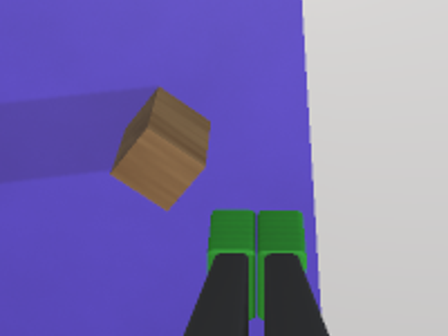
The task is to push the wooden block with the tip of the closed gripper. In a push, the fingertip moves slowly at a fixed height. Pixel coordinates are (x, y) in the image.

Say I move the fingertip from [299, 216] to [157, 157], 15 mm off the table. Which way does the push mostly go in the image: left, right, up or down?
left

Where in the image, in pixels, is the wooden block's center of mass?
[163, 146]

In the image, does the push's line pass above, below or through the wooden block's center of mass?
Below it

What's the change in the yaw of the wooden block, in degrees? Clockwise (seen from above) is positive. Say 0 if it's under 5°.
40
